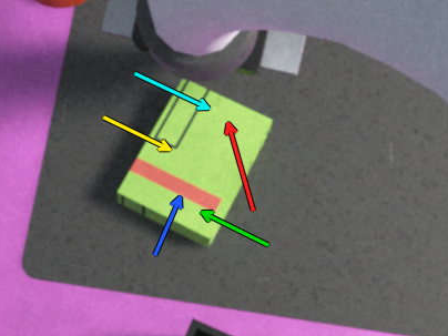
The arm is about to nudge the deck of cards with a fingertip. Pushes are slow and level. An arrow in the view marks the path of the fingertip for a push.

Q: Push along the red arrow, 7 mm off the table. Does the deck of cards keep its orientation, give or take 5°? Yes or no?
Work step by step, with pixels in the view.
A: The push goes from (253, 209) to (228, 123).
In the view, it goes mostly up.
The center of mass is at (195, 161).
The push's line passes right of the center of mass.
Pushing up, right of the center of mass, turns it counterclockwise.
Answer: No
